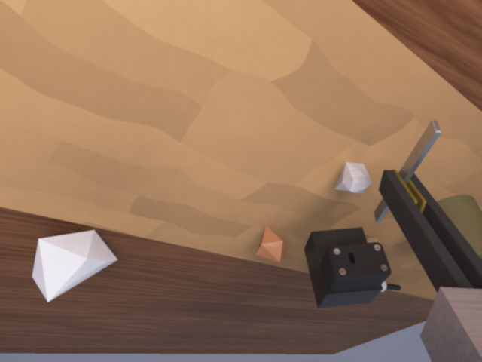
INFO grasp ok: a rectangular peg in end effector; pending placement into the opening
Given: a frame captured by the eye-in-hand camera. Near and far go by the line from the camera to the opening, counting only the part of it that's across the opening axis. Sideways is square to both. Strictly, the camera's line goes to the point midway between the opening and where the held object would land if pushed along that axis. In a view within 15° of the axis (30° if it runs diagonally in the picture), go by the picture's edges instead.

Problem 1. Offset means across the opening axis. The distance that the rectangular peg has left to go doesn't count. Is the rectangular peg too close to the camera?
No.
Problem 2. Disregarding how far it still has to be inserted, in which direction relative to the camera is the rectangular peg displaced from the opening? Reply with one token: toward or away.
away
